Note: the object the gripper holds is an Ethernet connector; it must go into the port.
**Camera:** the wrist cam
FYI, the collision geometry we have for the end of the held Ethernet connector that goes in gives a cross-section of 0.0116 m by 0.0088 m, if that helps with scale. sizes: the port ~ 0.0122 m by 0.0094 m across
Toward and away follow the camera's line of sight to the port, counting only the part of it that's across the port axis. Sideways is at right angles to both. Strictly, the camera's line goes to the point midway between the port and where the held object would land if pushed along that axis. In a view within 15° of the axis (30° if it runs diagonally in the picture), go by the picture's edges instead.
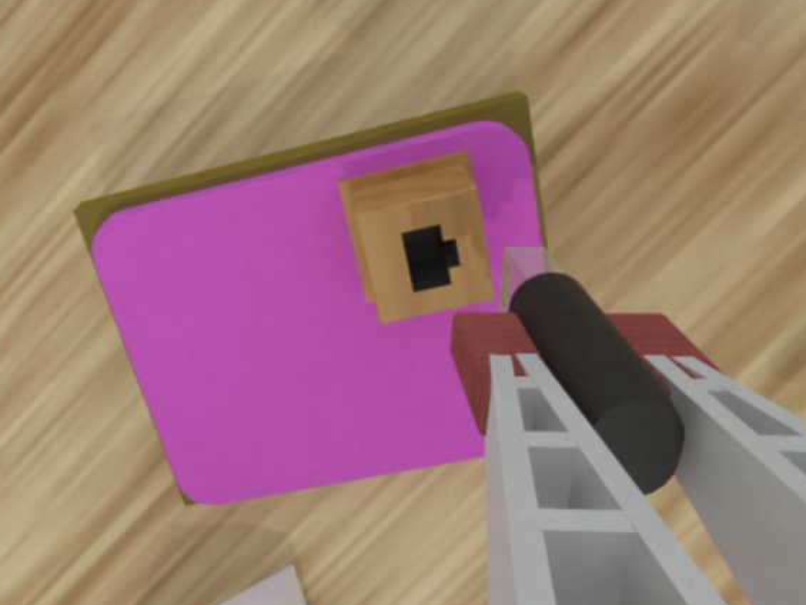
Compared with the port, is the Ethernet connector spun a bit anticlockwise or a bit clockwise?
clockwise
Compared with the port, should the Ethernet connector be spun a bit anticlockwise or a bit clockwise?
anticlockwise
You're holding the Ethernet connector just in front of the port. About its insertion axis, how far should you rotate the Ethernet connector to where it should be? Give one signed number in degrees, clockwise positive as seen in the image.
-14.0°
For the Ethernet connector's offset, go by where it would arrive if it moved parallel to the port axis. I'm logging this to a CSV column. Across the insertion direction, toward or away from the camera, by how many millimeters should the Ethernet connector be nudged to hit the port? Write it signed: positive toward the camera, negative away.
7.8
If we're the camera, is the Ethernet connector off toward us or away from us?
away from us
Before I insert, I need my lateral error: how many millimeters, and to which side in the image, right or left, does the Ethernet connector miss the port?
12.9 mm, right
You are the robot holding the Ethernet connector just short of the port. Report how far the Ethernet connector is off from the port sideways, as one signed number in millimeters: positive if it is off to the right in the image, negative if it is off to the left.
+12.9 mm
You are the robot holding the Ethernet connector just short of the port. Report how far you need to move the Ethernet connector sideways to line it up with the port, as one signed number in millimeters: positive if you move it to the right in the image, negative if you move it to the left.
-12.9 mm
